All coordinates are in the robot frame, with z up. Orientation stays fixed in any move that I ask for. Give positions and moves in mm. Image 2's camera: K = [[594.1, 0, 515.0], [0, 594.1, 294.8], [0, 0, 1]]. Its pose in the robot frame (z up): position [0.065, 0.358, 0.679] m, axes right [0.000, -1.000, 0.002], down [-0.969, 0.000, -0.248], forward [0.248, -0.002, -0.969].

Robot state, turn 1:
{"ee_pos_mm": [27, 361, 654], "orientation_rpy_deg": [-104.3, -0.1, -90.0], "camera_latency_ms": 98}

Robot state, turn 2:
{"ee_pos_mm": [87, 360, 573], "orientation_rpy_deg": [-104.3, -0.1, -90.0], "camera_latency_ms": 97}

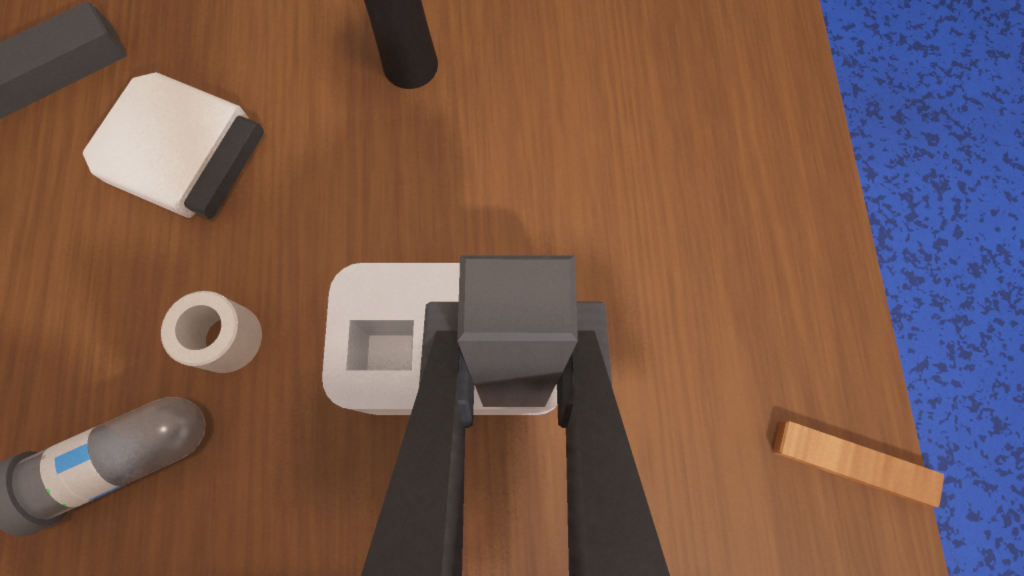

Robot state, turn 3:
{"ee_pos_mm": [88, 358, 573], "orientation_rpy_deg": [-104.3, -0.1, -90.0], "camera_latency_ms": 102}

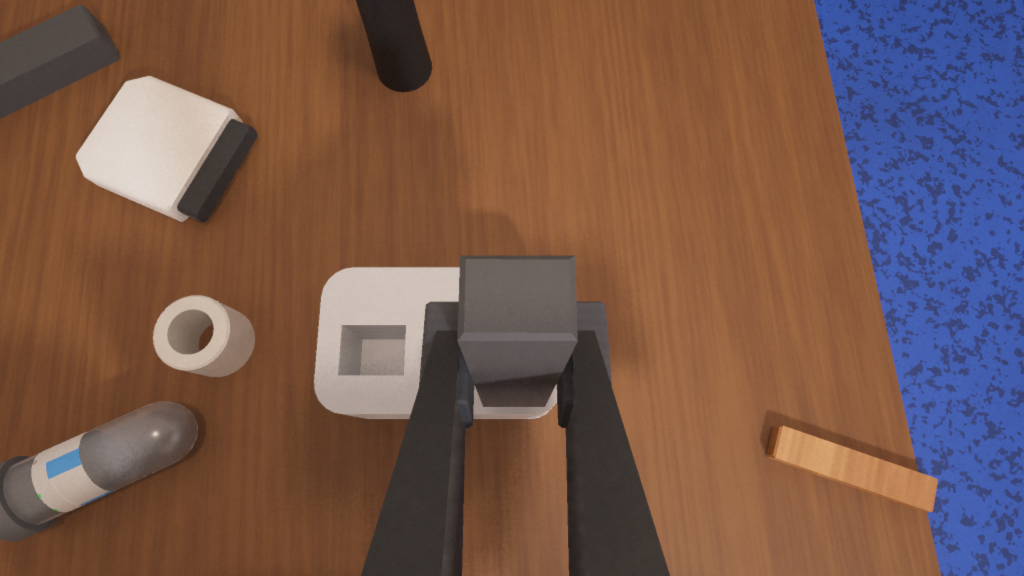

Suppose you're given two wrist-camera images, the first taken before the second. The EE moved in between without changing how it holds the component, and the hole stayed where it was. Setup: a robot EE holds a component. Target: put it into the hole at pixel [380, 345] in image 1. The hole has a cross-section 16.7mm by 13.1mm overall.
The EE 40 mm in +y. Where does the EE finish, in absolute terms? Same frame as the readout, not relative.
[88, 398, 573]
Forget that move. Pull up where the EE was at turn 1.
[27, 361, 654]
